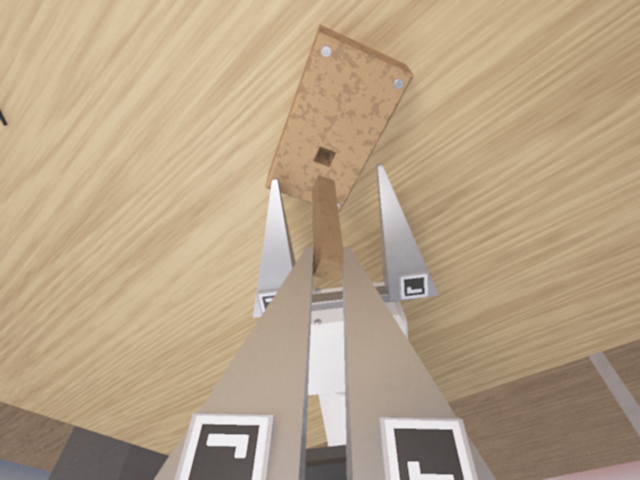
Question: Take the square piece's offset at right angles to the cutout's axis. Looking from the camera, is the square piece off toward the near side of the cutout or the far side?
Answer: Near side

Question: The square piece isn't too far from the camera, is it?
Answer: No, it isn't.

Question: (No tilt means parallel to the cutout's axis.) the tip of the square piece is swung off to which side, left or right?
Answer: left

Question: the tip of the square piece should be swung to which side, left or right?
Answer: right

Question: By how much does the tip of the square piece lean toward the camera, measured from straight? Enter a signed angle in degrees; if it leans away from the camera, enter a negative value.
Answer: -3°

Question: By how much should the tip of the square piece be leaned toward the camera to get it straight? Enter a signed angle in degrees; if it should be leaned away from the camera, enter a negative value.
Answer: 3°

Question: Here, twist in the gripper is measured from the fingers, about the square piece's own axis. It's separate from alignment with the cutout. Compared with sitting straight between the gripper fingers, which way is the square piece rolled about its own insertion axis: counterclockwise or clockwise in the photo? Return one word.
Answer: clockwise

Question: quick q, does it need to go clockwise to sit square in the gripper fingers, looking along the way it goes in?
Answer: no

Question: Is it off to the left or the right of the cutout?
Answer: left

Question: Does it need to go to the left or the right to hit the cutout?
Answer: right

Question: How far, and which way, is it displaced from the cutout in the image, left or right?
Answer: 1.0 mm left
